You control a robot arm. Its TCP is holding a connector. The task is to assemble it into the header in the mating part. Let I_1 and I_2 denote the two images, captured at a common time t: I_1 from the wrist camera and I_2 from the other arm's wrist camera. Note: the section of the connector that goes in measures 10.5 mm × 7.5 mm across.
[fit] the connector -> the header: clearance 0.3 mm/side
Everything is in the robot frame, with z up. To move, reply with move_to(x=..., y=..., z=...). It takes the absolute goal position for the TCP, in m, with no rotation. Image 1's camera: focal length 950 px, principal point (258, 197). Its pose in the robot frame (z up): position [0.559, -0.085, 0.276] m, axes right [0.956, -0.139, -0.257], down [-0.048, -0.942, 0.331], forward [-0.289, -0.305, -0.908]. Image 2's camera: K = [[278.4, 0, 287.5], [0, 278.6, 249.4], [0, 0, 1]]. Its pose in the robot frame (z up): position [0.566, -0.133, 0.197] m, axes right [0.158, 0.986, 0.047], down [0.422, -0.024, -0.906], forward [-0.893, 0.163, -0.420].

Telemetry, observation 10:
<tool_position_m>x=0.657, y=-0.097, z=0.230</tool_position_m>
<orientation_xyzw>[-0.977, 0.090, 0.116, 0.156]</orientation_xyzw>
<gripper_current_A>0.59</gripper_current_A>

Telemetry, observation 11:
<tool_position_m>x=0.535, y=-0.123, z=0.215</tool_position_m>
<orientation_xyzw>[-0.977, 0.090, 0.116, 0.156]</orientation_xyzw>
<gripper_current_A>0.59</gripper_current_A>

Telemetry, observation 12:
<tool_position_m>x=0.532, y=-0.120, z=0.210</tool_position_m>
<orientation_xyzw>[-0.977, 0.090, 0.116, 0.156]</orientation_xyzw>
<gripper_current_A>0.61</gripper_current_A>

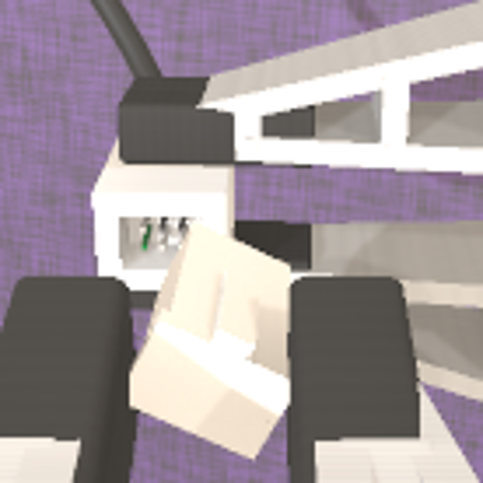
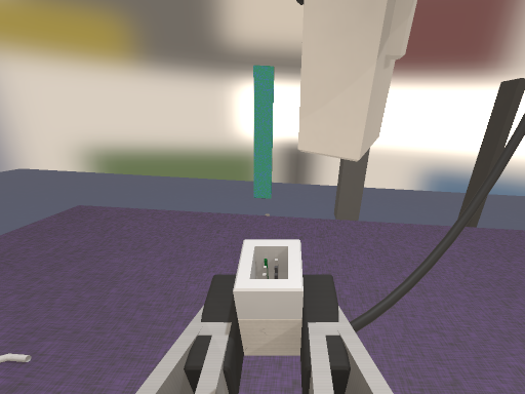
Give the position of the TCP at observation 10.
x=0.657, y=-0.097, z=0.230
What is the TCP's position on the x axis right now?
0.532 m
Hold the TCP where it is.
move_to(x=0.532, y=-0.120, z=0.210)
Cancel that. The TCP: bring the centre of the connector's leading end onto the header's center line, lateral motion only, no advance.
move_to(x=0.521, y=-0.129, z=0.212)
